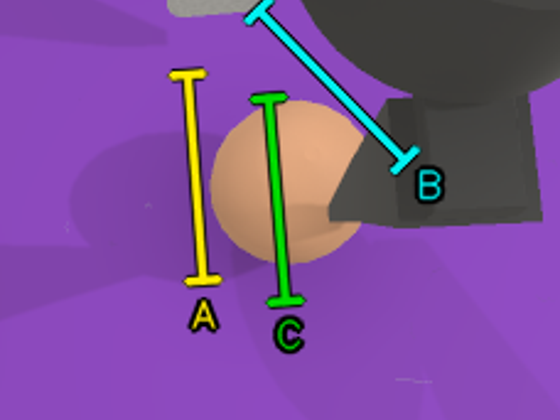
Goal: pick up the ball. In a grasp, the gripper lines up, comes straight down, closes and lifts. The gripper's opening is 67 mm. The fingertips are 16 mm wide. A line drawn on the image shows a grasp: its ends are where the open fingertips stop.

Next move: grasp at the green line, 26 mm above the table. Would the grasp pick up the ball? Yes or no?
Yes
